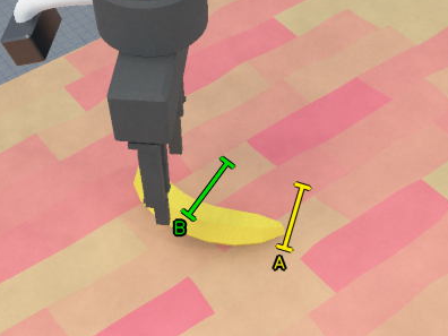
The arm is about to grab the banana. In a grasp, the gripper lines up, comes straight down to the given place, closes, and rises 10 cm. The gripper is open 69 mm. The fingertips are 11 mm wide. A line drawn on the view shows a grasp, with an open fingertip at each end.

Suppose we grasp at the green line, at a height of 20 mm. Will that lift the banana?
No
